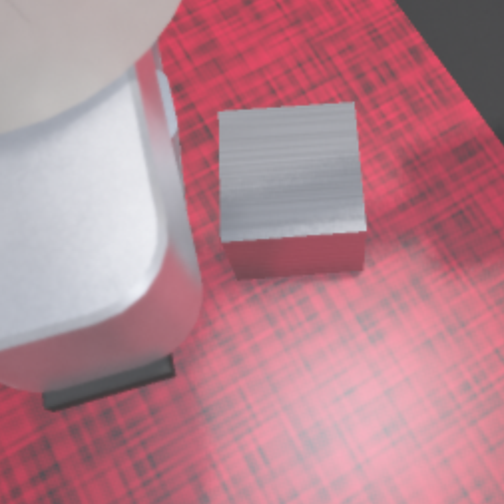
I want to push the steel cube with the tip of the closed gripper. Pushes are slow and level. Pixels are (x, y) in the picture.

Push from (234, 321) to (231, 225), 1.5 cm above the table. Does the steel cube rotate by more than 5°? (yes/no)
yes

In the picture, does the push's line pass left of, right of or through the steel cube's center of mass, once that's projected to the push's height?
Left of it

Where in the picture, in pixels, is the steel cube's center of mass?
(293, 194)

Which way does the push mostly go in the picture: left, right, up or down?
up
